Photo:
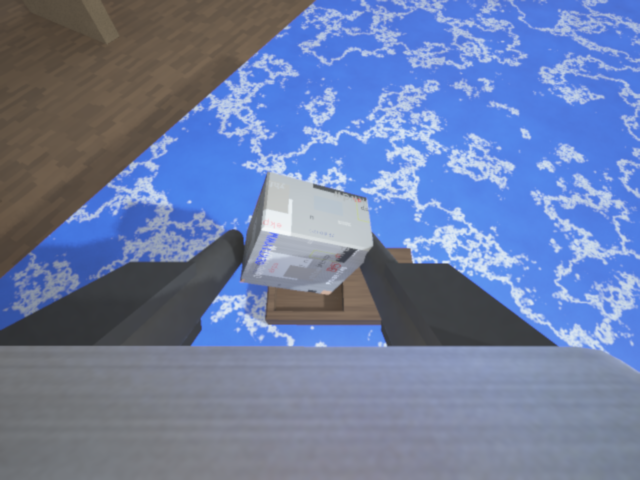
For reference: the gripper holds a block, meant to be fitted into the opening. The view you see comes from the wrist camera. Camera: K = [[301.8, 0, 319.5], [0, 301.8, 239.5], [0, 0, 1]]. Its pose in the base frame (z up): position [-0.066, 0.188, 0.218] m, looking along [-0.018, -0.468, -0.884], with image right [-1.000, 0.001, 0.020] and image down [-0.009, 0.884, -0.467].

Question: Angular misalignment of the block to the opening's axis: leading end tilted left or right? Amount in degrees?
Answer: 21.2° left
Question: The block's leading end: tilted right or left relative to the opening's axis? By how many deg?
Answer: 21.2° left
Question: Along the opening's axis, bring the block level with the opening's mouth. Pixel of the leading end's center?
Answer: (292, 294)
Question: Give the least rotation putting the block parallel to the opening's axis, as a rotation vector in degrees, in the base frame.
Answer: [-5, 21, 0]
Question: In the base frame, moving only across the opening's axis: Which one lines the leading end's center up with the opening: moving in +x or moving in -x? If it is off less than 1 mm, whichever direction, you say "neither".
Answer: -x
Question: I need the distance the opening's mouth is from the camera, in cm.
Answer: 21.1 cm
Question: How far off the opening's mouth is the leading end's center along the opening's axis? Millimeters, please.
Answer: 52.1 mm
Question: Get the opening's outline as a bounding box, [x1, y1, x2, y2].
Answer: [273, 269, 344, 311]
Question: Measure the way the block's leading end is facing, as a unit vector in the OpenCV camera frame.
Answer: [-0.37, 0.51, 0.78]
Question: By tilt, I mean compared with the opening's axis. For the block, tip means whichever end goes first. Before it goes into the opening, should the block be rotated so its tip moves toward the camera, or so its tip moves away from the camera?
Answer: It should be rotated so its tip moves away from the camera.
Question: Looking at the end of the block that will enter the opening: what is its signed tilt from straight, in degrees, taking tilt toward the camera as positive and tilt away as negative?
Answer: 2.2°
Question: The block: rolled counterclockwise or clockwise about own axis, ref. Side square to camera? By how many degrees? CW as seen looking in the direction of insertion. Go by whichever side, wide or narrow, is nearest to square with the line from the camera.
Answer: 26.4° counterclockwise
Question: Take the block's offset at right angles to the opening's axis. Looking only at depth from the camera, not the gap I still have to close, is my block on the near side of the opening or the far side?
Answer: It's on the near side.
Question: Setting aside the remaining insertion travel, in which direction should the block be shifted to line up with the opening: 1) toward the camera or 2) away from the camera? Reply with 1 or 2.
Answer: 2
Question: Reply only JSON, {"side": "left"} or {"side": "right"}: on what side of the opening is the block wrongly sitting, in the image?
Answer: {"side": "left"}
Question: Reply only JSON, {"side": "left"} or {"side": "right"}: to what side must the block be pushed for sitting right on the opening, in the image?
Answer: {"side": "right"}
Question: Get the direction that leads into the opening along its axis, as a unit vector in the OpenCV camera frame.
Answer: [-0.02, 0.47, 0.88]
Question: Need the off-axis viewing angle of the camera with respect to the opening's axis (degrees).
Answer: 18.5
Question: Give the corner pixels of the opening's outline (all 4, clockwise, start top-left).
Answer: (276, 269), (342, 269), (344, 311), (273, 311)
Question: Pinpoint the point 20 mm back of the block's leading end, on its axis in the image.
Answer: (298, 245)
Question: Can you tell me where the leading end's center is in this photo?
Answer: (287, 263)
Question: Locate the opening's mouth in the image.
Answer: (309, 289)
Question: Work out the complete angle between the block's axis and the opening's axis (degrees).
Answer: 21.3
